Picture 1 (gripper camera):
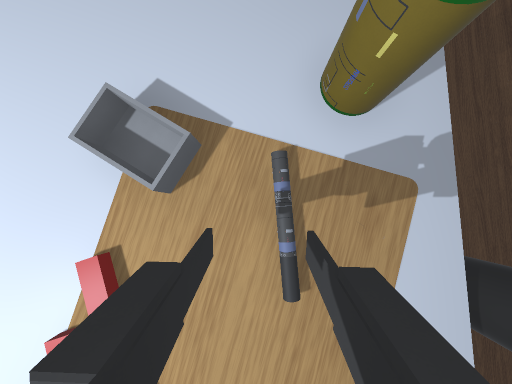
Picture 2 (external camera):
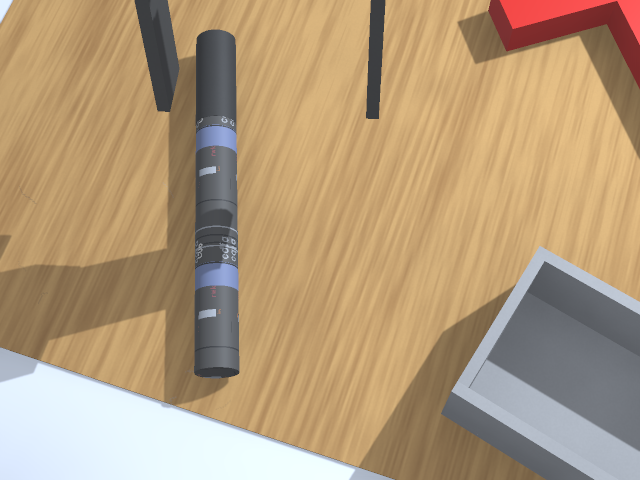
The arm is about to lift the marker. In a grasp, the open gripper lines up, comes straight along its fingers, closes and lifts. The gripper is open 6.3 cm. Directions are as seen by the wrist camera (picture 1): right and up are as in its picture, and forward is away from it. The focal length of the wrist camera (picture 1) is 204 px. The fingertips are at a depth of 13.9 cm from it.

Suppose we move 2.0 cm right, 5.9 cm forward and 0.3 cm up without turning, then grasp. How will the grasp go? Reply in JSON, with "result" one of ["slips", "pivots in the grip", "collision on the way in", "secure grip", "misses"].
{"result": "secure grip"}

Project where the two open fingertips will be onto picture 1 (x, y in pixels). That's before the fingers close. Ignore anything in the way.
(247, 223) and (312, 224)

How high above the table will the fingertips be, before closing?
0.8 cm

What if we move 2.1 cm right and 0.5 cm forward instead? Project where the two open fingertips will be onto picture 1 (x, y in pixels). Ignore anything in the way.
(244, 240) and (334, 242)

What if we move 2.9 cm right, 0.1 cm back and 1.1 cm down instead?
(256, 258) and (350, 261)

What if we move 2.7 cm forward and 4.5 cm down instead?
(220, 288) and (297, 291)

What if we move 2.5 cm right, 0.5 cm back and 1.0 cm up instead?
(249, 228) and (346, 230)

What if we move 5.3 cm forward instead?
(225, 228) and (292, 229)

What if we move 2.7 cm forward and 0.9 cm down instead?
(220, 244) and (297, 246)

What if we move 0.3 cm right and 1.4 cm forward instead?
(221, 237) and (305, 239)
